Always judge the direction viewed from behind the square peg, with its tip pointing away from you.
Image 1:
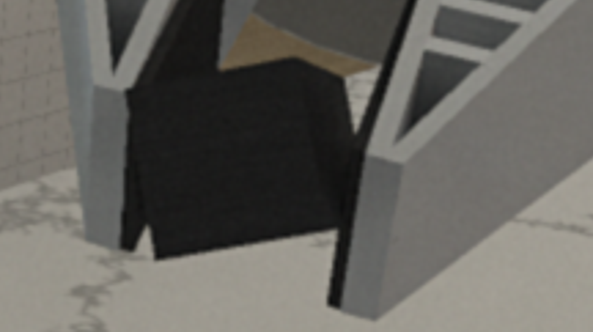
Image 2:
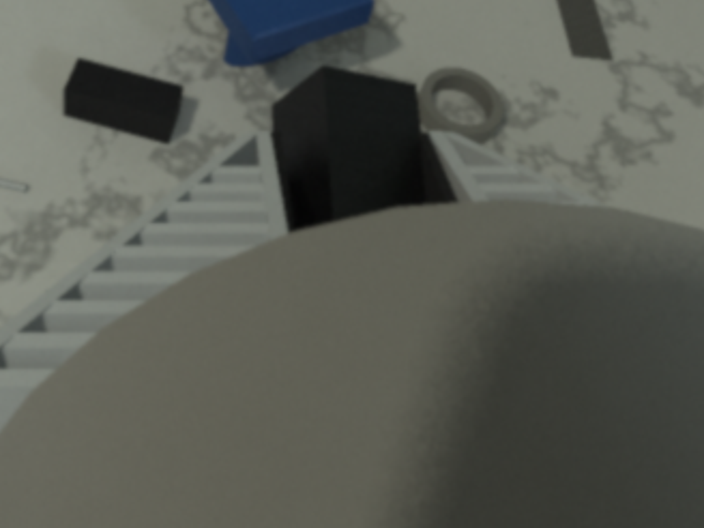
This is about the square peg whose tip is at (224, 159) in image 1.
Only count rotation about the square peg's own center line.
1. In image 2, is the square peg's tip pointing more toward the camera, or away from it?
away
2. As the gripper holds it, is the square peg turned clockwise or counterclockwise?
clockwise
